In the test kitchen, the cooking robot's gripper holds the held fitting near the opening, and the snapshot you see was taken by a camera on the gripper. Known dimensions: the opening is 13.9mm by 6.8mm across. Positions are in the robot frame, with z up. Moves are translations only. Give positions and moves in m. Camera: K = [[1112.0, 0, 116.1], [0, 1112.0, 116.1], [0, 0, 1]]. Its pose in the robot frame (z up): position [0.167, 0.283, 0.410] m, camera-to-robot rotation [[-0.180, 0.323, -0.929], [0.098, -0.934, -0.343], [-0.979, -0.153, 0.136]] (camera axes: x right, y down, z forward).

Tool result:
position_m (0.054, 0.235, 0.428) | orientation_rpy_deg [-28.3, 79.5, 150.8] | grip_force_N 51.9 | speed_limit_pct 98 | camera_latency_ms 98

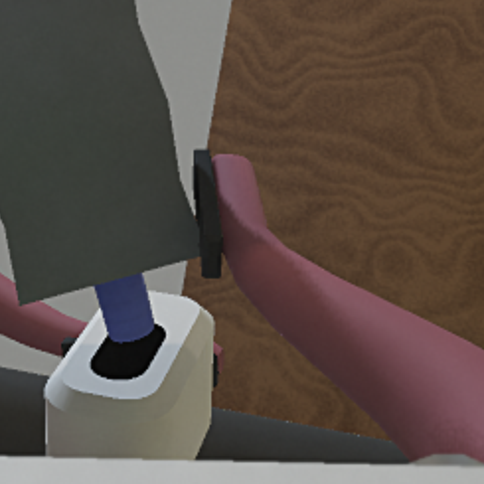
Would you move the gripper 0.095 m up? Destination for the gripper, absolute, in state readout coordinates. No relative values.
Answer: (0.054, 0.235, 0.523)
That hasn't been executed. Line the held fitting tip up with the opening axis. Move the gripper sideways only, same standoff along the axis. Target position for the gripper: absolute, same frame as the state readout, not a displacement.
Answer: (0.048, 0.235, 0.429)
